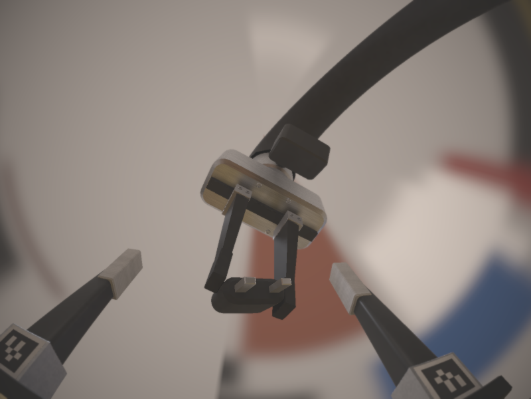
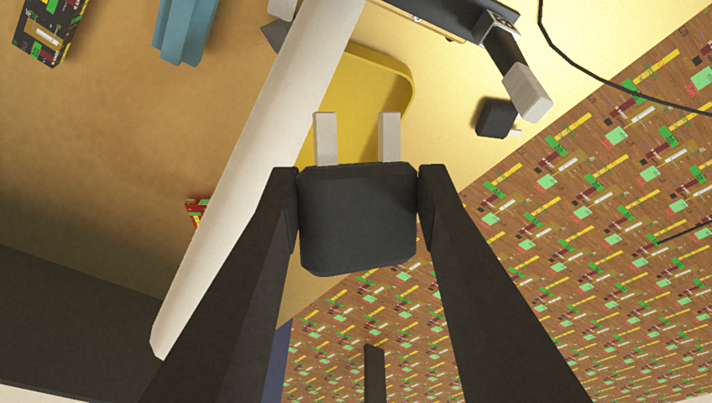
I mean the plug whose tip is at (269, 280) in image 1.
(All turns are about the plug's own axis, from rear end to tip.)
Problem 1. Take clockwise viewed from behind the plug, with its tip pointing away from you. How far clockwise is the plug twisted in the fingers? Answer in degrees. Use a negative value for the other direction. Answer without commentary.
22
